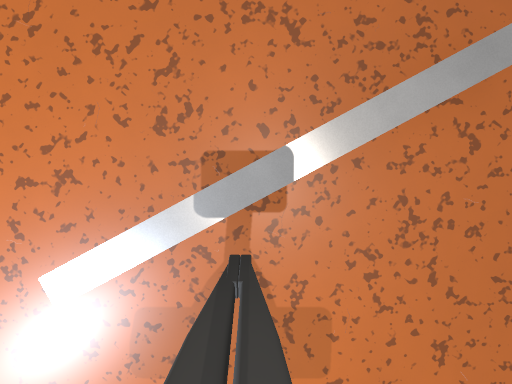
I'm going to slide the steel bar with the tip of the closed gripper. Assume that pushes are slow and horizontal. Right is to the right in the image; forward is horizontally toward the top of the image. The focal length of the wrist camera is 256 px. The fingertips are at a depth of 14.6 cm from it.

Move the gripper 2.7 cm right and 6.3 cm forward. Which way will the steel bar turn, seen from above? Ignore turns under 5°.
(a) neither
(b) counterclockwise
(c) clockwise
a

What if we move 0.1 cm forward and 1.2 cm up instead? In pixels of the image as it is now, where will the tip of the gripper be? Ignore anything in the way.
[239, 266]

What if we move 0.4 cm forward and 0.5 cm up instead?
[240, 257]

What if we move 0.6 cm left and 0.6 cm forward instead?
[230, 251]
